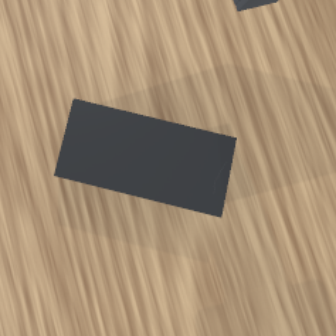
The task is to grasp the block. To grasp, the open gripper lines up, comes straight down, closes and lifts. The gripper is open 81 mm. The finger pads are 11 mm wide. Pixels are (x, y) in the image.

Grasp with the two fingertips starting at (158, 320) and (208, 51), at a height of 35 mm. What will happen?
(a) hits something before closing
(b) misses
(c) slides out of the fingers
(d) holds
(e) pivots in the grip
b
